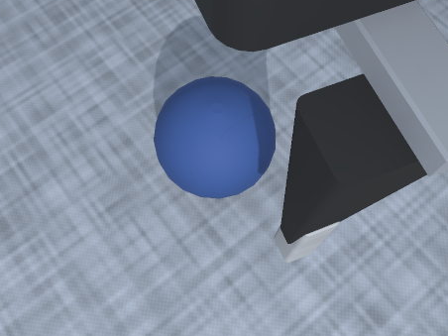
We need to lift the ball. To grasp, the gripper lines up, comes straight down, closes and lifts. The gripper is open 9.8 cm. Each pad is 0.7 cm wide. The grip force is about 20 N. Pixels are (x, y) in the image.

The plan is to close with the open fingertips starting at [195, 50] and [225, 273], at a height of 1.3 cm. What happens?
It's held firmly, and lifts cleanly.
